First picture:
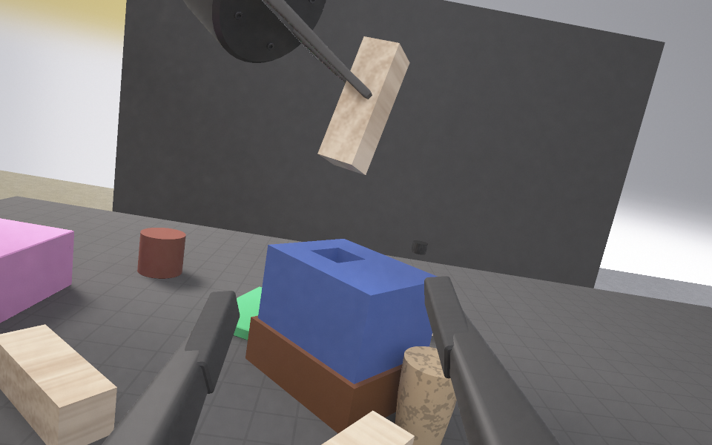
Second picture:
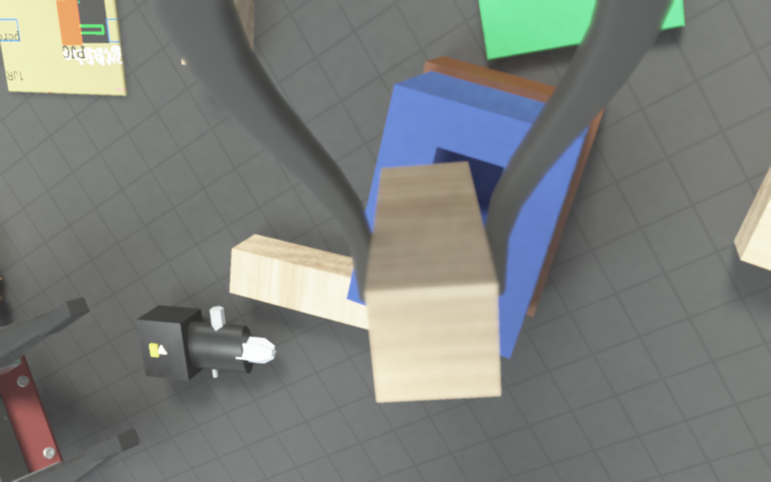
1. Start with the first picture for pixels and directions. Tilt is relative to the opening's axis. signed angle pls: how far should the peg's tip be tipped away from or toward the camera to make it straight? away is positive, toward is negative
+12.3°
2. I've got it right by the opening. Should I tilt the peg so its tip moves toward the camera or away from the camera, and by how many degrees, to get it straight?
Tip away from the camera, 12.3°
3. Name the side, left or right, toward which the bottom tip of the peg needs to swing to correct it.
right
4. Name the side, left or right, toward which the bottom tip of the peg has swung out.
left
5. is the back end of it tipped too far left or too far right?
right
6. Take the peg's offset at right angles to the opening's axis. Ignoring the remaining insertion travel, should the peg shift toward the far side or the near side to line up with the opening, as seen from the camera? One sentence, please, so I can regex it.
It should shift toward the near side.
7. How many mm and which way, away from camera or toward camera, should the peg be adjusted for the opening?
5.8 mm toward the camera.
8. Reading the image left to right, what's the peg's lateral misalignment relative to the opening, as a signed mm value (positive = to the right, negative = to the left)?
-5.7 mm
